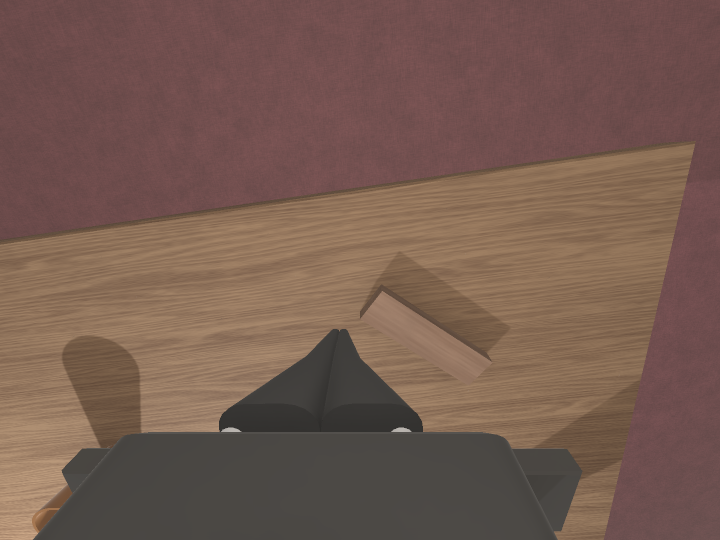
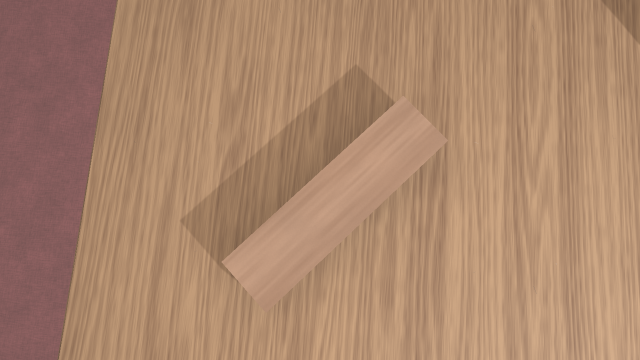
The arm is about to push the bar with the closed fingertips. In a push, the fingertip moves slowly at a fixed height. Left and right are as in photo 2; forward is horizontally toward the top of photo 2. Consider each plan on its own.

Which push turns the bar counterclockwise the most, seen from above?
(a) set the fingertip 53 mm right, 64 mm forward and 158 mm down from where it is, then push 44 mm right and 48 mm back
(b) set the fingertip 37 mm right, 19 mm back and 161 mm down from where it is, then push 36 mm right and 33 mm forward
(a)
